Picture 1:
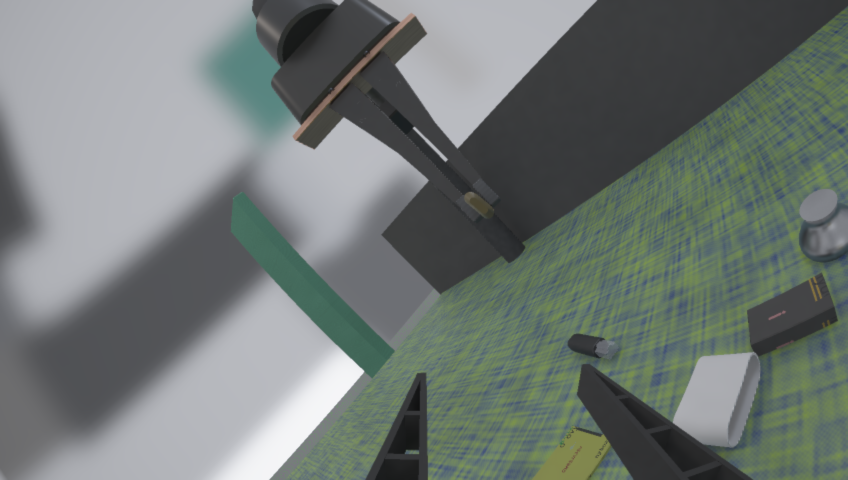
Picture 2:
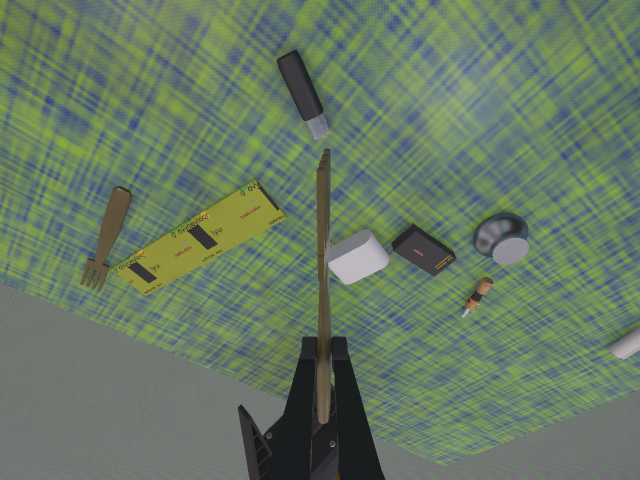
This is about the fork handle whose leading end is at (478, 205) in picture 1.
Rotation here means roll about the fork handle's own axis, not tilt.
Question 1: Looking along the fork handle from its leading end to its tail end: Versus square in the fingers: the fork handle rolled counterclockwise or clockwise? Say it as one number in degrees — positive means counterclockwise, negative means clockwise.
6.6
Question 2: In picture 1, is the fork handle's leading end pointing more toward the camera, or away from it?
Toward
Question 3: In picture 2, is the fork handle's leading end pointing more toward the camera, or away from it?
Away
